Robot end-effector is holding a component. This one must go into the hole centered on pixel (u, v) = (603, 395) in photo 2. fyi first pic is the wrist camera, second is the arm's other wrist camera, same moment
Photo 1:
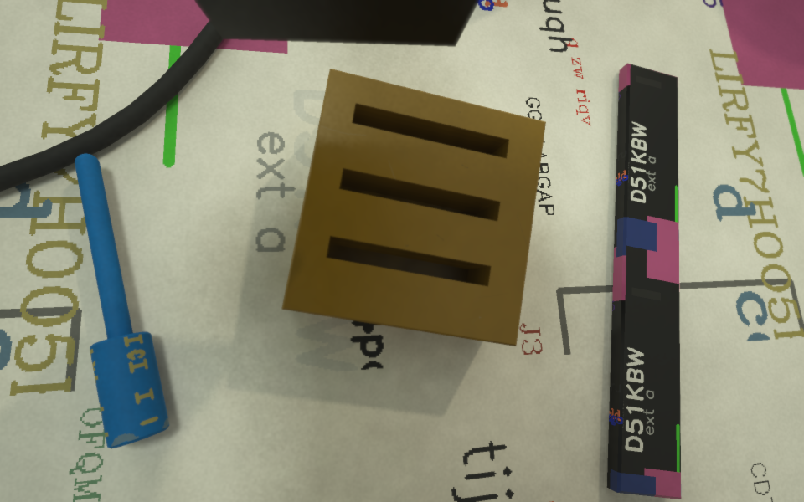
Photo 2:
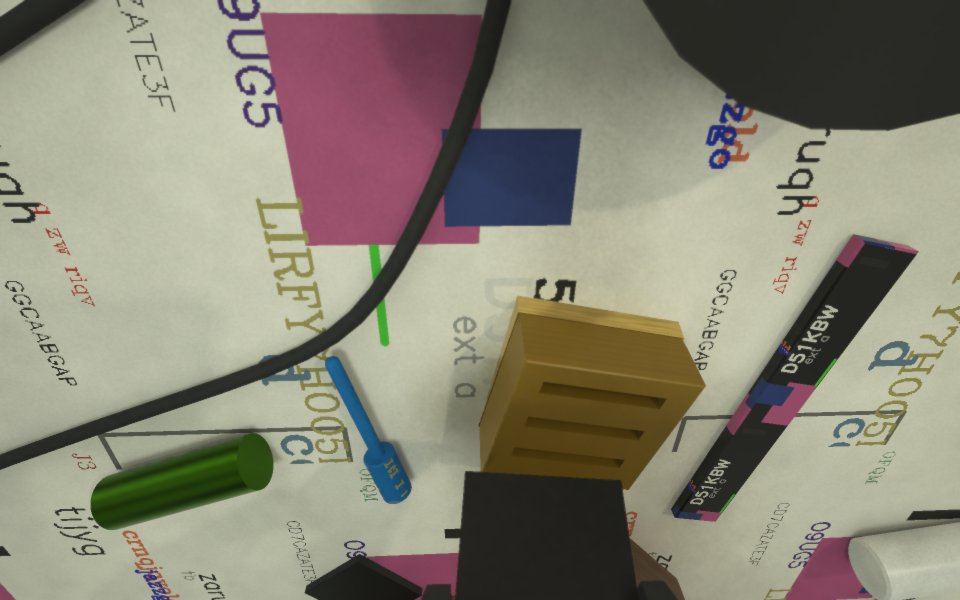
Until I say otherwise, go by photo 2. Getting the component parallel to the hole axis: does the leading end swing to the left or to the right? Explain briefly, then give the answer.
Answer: Leading end at (542, 478)
20 mm back along its center line: (545, 584)
If it were straight, that would be at (555, 579)
The difference has a component of 12.0 px to the left
At about 5.52 px/mm, that's 12.0 / 5.52 = 2.2 mm
Its tail end leans asin(2.2 / 20) = 6° that way, so its leading end points to the right
So: Left
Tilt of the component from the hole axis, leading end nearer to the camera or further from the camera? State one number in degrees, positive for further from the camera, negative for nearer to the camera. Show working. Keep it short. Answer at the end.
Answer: Leading end at (542, 478)
20 mm back along its center line: (545, 584)
If it were straight, that would be at (555, 579)
The difference has a component of 5.8 px further from the camera
At about 2.42 px/mm, that's 5.8 / 2.42 = 2.4 mm
Its tail end leans asin(2.4 / 20) = 7° that way, so its leading end points nearer to the camera
So: -7
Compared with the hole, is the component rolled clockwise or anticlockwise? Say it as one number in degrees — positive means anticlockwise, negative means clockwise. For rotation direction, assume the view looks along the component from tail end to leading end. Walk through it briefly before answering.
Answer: Across its leading end, its midline runs from (465, 473) to (619, 483)
Matched to the hole, that would run from (466, 467) to (614, 489)
So it's rolled about 11° anticlockwise
So: 11
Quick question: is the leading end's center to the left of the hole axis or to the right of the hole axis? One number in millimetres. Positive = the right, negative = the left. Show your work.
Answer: Leading end at (542, 478), hole at (603, 395)
Gap along the axis ≈ 25.7 mm
Pushed straight in, it lands at (529, 385)
Its miss has a component of 70.2 px to the left
Scale that way ≈ 3.97 px/mm
Offset = 70.2 / 3.97 = 17.7 mm
So: -17.7
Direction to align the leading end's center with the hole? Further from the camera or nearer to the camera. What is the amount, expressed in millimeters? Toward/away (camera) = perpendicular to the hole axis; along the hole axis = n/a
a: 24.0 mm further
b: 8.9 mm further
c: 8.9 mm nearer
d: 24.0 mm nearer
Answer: b
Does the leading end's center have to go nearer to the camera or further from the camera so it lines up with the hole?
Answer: Further
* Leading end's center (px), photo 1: (342, 31)
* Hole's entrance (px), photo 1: (432, 131)
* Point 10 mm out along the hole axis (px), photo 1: (445, 111)
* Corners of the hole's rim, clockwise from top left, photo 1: (355, 103), (509, 139), (506, 158), (351, 122)
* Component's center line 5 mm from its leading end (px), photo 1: (340, 13)
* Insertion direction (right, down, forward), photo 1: [-0.17, 0.09, 0.98]
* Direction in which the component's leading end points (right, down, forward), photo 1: [-0.10, -0.06, 0.99]
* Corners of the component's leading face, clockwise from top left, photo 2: (465, 470), (621, 479), (617, 486), (465, 476)
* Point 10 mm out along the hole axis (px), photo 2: (612, 427)
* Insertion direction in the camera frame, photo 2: [-0.02, -0.62, 0.78]
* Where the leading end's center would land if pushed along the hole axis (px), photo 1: (339, 109)
